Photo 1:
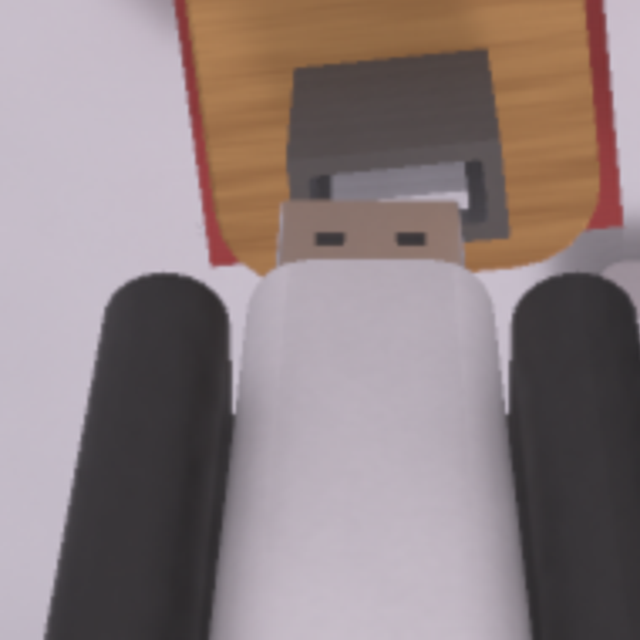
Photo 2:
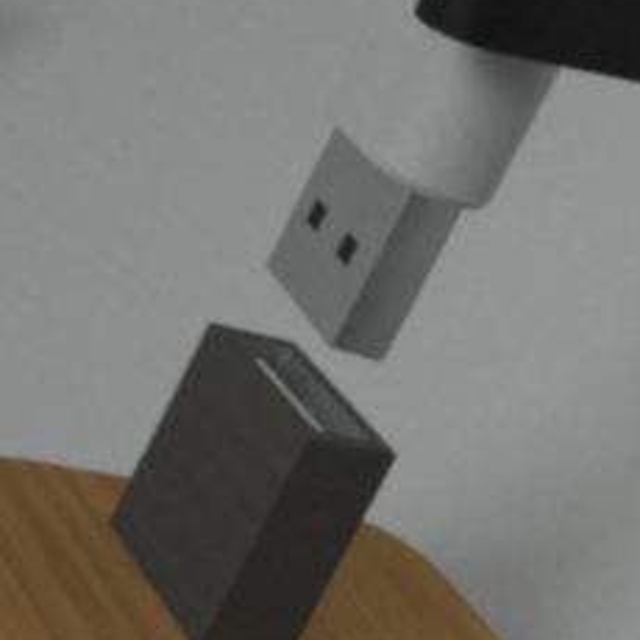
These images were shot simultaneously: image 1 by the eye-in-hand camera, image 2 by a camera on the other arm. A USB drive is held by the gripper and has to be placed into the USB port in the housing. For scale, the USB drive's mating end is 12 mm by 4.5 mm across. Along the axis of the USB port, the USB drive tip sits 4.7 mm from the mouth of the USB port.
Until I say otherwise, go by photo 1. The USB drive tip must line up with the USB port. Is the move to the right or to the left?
Right
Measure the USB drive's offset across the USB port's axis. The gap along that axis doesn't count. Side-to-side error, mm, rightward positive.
-2.0 mm
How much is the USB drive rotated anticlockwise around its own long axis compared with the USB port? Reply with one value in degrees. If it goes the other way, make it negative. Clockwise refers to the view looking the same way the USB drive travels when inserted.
-6.2
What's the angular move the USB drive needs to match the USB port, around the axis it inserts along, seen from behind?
6.2 degrees counterclockwise
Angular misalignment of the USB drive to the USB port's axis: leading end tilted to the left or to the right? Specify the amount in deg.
0.0 degrees
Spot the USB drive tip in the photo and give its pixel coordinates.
(370,230)
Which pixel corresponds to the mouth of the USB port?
(398,199)
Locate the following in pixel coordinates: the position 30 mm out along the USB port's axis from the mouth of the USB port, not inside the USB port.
(405,443)
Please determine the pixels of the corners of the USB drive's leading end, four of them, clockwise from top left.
(281,199), (459,199), (459,260), (281,260)
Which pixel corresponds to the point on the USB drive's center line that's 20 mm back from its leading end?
(370,390)
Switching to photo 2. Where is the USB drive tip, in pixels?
(321,314)
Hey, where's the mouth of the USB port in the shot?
(301,386)
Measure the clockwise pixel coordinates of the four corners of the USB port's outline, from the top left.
(233,335), (288,347), (372,440), (315,429)
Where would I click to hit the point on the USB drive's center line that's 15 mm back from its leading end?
(422,118)
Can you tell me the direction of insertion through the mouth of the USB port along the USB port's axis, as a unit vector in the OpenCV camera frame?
[-0.45, 0.87, 0.22]
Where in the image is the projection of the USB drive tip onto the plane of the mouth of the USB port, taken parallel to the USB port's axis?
(291,372)
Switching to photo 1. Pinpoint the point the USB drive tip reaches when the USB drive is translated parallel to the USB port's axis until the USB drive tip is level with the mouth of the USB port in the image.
(370,198)
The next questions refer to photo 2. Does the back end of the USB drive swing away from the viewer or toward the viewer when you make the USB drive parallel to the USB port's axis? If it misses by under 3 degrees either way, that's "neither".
neither
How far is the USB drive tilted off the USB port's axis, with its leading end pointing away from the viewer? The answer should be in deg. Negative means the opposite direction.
0.0
